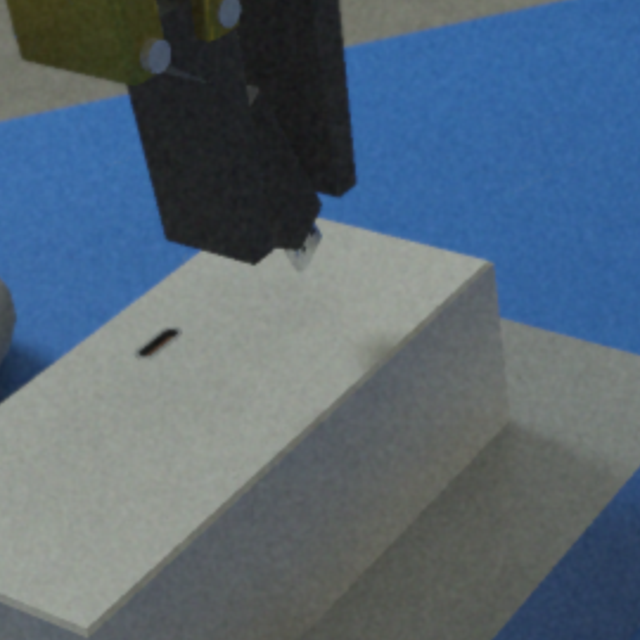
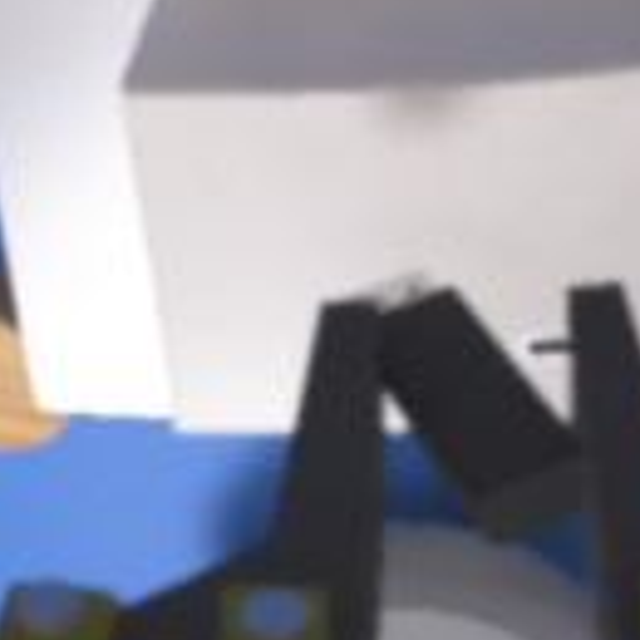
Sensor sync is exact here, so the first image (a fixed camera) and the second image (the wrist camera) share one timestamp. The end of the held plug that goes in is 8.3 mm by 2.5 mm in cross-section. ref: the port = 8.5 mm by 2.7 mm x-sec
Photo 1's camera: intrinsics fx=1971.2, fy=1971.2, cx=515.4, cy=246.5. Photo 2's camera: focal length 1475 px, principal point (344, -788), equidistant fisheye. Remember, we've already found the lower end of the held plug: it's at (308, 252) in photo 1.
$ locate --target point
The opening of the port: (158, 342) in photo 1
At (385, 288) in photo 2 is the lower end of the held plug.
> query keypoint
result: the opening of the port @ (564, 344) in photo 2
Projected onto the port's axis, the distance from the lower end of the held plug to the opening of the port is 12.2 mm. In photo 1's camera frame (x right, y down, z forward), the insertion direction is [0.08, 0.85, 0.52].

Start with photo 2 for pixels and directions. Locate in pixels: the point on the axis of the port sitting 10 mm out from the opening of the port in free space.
(571, 399)
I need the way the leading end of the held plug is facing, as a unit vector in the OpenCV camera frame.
[-0.33, 0.10, 0.94]
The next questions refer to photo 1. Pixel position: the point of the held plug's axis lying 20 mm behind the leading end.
(264, 174)
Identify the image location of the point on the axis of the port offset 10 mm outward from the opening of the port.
(147, 292)
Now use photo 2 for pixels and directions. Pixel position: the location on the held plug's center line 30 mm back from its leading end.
(513, 465)
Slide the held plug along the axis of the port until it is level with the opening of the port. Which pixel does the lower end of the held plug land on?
(387, 222)
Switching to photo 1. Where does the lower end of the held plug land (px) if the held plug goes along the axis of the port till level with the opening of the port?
(318, 314)
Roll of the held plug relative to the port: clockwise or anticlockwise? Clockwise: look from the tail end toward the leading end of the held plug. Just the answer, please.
Anticlockwise
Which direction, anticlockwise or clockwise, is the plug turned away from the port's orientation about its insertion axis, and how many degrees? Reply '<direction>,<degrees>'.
anticlockwise,8.3
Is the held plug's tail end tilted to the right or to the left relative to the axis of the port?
Left
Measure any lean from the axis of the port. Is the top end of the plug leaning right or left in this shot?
Left.
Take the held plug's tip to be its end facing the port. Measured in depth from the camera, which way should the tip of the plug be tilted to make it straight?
Toward the camera
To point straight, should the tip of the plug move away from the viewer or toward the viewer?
toward
